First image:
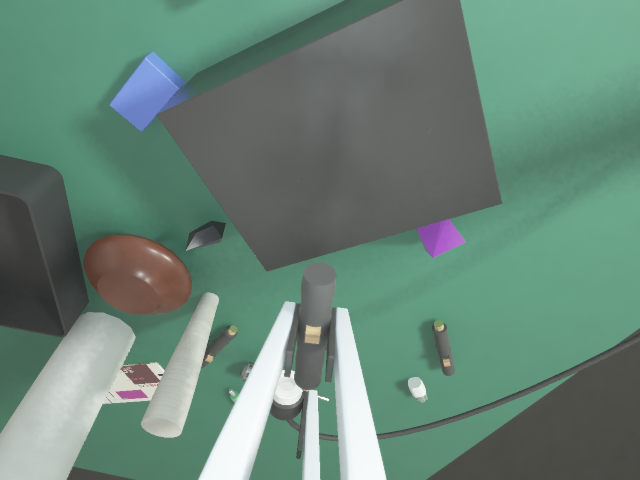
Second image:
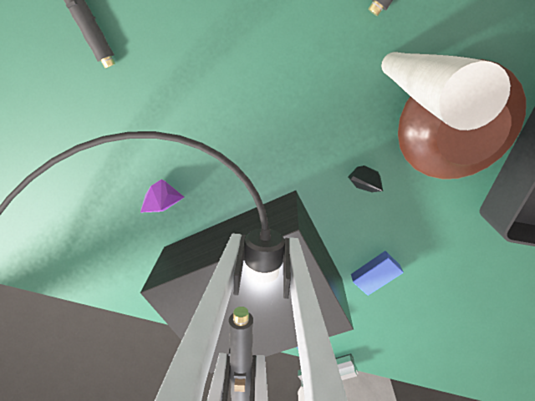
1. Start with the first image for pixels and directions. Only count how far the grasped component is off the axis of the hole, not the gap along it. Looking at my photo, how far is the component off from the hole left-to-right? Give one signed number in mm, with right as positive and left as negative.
+11 mm
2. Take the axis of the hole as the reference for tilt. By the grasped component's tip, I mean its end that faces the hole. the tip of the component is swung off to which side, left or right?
right
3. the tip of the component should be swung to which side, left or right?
left
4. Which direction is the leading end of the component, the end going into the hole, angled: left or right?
right
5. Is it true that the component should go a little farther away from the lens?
Yes
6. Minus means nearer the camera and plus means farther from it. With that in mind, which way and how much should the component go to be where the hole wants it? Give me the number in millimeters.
+11 mm
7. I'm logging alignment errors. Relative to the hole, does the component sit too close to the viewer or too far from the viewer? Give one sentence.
It sits too close to the viewer.
